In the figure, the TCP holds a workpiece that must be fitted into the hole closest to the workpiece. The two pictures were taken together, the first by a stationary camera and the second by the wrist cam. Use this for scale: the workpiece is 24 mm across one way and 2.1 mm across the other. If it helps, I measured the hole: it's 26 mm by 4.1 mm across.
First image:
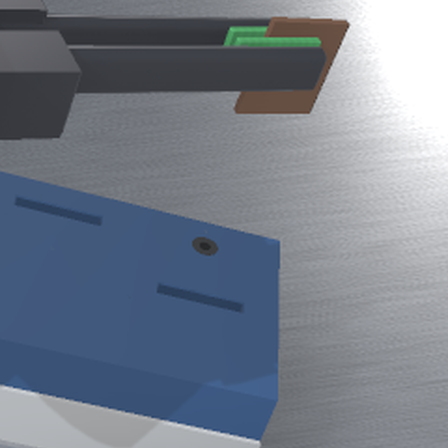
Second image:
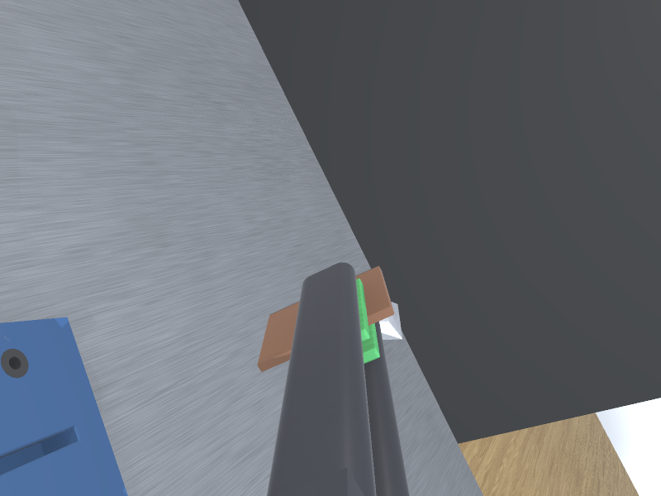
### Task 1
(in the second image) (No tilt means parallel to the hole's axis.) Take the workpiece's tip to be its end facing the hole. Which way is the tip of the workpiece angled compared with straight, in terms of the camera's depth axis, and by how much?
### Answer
Toward the camera, 2°
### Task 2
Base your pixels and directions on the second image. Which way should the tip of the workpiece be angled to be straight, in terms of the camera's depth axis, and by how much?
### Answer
Away from the camera, 2°
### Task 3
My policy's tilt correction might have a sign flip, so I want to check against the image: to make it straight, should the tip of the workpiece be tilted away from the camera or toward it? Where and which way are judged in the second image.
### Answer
The tip should be tilted away from the camera.
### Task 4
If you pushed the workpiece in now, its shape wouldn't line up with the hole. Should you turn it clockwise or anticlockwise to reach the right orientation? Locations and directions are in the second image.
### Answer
Turn it clockwise.
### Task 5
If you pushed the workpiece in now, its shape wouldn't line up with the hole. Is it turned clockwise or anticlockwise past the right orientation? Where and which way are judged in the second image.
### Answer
It's turned anticlockwise past it.
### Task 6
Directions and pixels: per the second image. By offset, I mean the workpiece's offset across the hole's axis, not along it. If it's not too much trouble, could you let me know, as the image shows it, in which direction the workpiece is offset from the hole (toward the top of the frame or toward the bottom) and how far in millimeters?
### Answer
Toward the top of the frame, 1.7 mm
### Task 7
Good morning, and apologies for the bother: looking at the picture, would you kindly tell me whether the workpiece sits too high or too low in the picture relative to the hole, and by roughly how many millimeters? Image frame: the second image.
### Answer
Too high, by 1.7 mm
